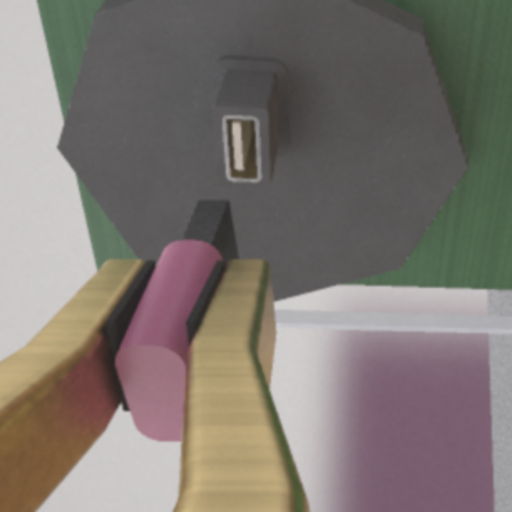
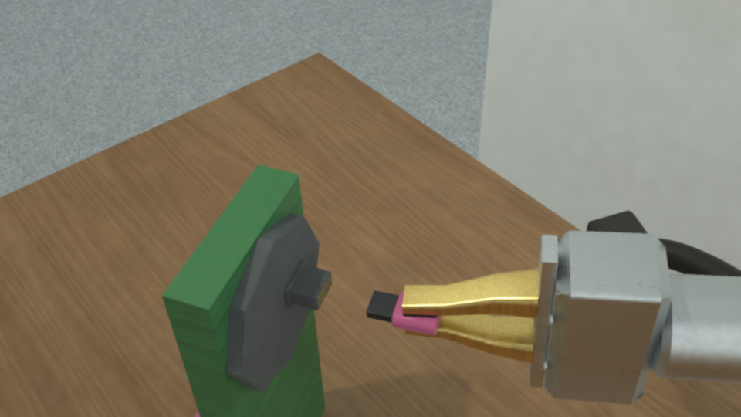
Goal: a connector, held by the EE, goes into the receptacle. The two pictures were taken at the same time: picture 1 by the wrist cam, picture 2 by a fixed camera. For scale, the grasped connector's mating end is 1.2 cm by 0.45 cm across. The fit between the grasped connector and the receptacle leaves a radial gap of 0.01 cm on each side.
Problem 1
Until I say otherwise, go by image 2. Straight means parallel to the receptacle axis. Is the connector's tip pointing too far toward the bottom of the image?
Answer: Yes

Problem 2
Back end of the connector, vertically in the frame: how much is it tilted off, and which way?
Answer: 4°, up

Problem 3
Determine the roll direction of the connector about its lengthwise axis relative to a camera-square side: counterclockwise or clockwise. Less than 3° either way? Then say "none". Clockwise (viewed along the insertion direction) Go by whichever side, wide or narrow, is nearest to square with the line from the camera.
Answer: Clockwise
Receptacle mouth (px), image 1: [242, 149]
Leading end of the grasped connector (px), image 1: [220, 232]
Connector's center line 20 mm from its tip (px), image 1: [184, 328]
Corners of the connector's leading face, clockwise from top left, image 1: [198, 198], [229, 198], [240, 263], [211, 263]
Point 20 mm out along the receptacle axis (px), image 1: [223, 223]
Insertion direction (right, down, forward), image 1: [-0.05, -0.59, 0.81]
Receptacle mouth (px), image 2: [324, 291]
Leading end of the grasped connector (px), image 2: [370, 303]
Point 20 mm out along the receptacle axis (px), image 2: [366, 302]
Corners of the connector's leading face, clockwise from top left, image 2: [374, 289], [375, 296], [366, 317], [365, 311]
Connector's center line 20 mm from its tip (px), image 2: [414, 312]
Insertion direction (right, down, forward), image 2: [-0.93, -0.23, 0.27]
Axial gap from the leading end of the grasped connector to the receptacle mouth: 22 mm
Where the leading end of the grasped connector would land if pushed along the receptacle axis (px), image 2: [324, 290]
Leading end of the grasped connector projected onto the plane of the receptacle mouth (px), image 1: [241, 149]
